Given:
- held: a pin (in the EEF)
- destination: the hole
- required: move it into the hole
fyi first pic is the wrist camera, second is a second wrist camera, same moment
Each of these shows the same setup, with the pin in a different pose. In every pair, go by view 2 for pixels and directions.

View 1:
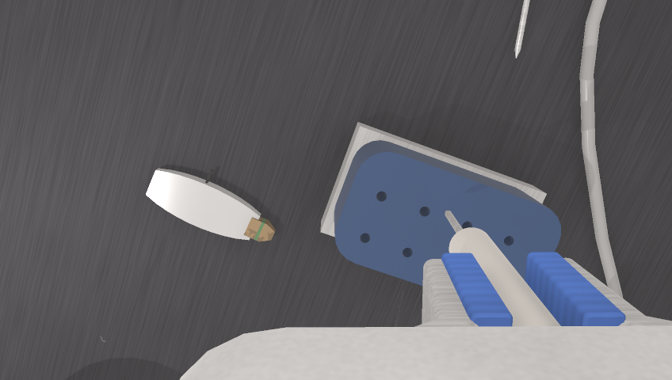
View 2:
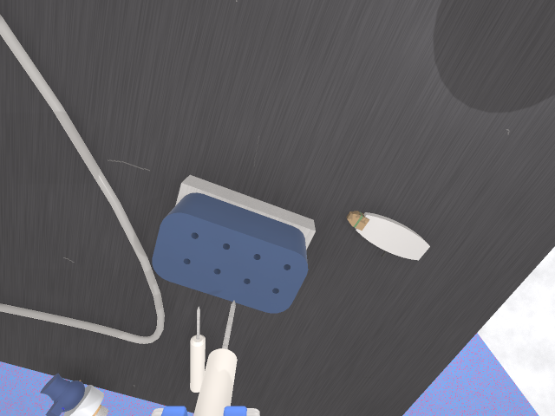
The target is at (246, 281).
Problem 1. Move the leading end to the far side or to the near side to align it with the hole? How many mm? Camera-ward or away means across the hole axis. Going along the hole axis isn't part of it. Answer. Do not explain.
Near side, 4 mm

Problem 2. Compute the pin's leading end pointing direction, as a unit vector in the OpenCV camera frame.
[0.00, -0.40, 0.92]

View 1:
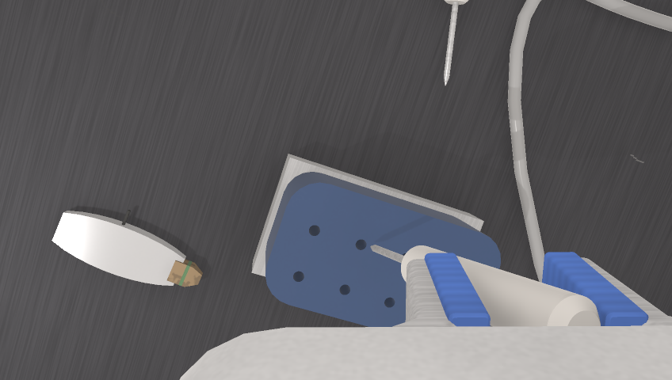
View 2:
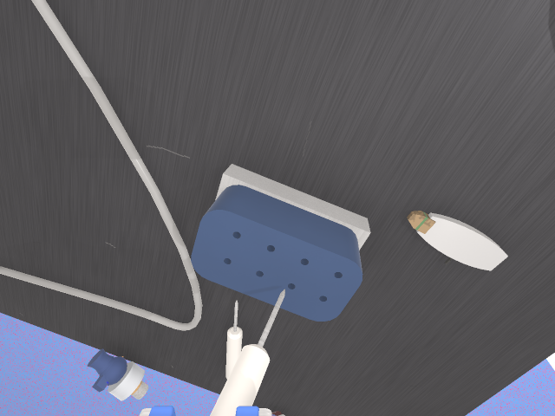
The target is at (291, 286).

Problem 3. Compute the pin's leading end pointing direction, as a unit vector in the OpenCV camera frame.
[0.35, -0.53, 0.77]
